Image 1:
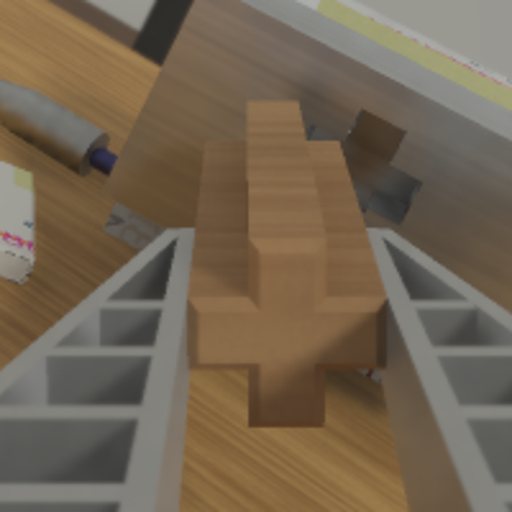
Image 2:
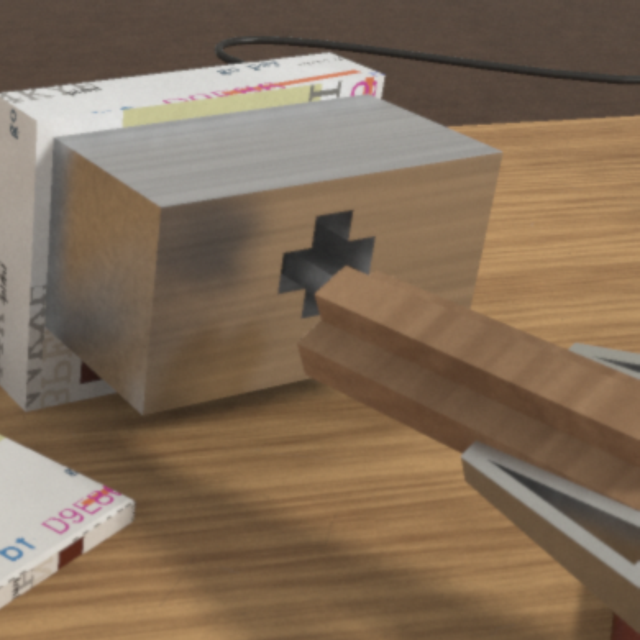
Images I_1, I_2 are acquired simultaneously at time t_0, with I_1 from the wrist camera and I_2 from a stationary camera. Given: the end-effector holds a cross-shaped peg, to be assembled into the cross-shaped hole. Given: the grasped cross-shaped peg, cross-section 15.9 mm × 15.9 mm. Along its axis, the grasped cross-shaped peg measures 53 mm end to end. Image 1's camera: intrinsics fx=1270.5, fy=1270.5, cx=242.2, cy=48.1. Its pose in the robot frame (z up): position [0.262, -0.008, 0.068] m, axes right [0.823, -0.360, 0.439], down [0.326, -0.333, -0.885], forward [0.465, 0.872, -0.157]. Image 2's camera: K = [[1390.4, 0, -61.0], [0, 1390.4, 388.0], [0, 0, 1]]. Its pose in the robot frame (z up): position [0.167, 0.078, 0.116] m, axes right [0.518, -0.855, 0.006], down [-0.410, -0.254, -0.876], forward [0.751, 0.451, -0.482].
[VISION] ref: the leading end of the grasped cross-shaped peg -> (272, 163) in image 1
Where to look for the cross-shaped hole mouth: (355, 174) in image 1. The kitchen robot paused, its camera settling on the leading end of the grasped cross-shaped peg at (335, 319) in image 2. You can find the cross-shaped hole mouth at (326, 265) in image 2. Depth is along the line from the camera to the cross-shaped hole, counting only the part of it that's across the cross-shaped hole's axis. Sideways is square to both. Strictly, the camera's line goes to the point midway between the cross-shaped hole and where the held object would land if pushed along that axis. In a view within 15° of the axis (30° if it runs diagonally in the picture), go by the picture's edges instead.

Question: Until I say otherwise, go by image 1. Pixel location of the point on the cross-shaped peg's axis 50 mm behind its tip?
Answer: (285, 322)
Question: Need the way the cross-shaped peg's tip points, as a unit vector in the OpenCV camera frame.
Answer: [0.00, -0.17, 0.99]
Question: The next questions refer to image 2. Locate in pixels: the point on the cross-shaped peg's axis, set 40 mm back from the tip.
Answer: (606, 444)
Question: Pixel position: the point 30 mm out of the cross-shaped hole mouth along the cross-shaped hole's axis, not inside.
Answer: (470, 352)
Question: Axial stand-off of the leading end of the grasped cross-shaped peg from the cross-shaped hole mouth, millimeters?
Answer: 14.5 mm
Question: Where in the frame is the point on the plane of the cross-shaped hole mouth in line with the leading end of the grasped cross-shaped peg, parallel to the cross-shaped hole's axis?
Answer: (272, 279)
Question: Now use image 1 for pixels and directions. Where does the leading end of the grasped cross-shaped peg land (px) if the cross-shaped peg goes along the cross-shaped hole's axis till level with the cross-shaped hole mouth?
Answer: (290, 145)
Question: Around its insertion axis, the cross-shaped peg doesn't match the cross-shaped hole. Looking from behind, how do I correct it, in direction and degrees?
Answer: Clockwise by 26°
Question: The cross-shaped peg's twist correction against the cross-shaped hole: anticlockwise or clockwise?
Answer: The twist correction is clockwise.
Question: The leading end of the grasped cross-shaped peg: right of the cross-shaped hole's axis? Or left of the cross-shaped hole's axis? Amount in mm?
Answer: Left, 8.7 mm
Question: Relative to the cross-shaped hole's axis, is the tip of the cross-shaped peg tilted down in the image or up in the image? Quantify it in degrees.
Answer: Up, 5°
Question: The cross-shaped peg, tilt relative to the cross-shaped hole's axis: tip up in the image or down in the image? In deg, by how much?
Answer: Up, 5°
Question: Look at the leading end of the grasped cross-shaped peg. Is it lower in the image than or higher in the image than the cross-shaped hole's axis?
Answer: Higher
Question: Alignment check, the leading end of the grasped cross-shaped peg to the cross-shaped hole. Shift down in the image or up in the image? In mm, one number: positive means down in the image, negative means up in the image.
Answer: +3.6
